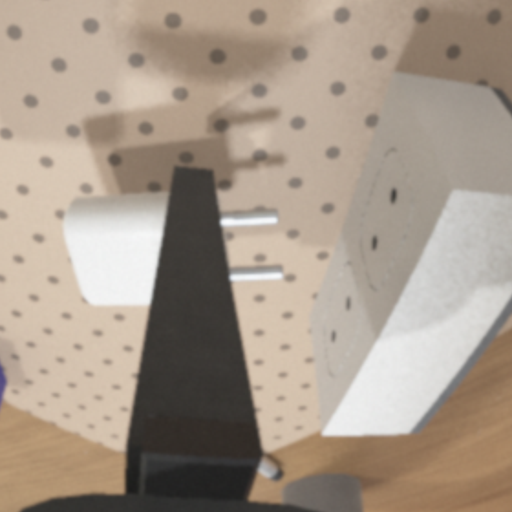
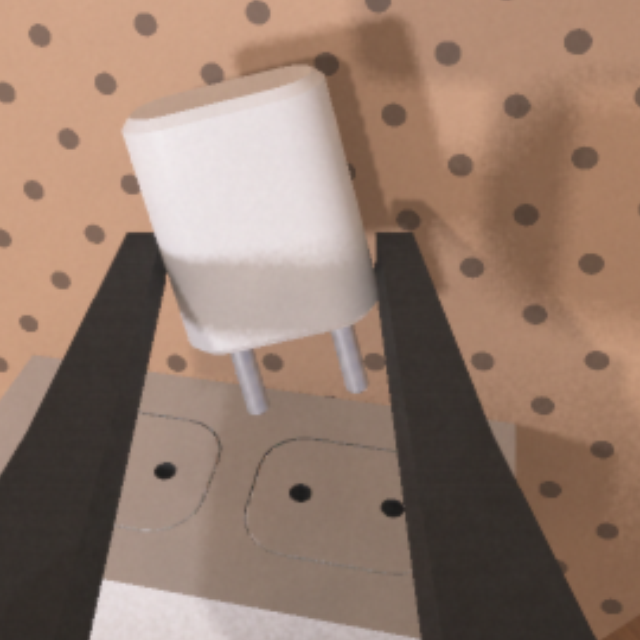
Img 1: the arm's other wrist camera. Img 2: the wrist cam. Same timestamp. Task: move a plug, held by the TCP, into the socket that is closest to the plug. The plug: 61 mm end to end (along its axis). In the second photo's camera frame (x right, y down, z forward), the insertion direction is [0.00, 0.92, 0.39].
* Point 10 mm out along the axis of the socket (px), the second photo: x=347, y=462
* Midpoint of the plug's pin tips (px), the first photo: x=280, y=244
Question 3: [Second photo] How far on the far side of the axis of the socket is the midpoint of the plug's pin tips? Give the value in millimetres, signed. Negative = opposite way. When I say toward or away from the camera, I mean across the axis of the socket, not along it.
-5.6
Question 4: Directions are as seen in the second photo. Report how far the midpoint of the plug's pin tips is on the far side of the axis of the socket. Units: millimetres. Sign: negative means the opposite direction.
-5.6
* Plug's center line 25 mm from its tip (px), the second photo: x=274, y=279
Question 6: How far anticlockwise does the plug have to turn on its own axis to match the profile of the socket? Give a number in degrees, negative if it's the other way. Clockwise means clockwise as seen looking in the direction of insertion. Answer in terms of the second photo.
-12
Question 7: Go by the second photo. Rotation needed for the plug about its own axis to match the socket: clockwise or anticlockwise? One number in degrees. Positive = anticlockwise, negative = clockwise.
-12
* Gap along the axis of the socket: 30.7 mm
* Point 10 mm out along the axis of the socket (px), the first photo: x=352, y=217
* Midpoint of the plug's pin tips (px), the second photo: x=308, y=398
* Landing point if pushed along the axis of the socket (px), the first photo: x=381, y=252
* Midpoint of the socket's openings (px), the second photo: x=346, y=500
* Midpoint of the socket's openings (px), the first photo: x=383, y=220
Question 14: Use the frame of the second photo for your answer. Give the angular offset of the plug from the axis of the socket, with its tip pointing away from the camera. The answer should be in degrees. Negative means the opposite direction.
-7
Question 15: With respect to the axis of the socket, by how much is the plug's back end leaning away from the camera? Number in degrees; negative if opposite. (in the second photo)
+7
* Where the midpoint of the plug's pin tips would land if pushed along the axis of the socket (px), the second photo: x=307, y=521
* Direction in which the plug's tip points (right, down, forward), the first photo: [0.98, -0.07, -0.19]
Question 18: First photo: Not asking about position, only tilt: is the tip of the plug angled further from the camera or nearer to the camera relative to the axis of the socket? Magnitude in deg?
14° nearer
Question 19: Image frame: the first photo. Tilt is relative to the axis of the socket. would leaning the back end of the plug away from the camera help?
no
